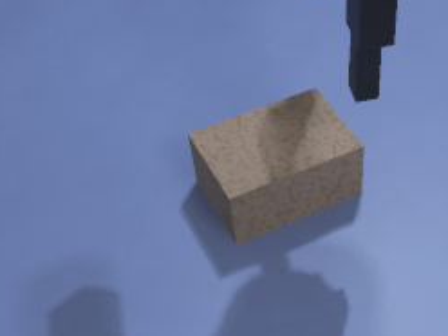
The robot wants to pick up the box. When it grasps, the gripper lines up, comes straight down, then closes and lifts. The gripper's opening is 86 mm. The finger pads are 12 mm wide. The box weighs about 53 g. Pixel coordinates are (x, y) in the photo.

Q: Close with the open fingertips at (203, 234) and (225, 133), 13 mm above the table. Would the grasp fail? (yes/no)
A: yes
